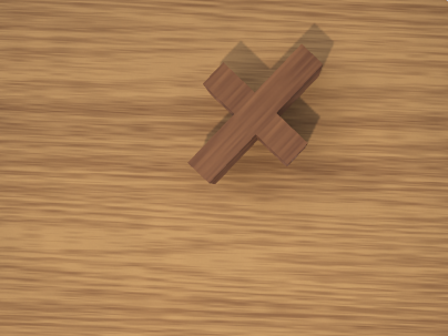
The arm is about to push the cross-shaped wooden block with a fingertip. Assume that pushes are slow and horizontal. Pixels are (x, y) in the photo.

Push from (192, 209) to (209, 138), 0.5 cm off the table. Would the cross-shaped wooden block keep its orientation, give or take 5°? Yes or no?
No
